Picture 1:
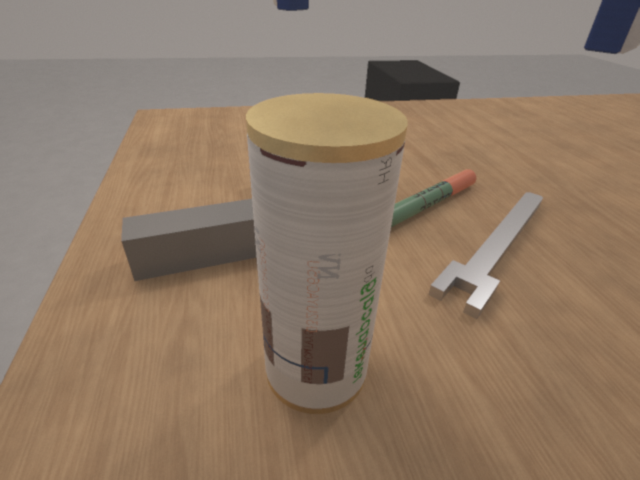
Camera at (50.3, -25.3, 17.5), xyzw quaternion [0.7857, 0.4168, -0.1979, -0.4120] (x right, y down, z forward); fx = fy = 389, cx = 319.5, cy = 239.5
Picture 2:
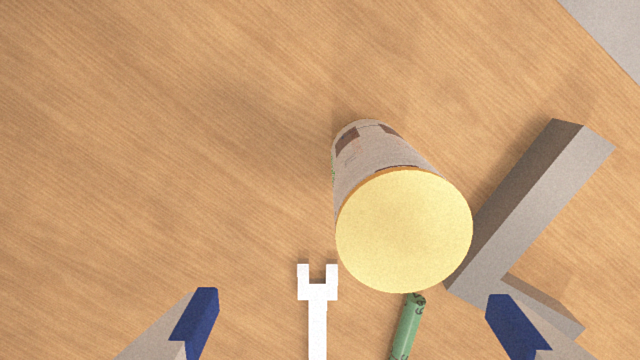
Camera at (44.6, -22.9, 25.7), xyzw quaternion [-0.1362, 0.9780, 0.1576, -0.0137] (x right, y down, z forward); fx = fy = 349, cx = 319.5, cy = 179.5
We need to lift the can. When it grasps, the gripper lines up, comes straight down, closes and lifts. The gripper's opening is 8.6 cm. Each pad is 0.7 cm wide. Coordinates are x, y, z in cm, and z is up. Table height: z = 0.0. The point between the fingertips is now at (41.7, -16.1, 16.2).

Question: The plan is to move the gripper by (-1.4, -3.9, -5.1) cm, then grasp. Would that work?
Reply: No.
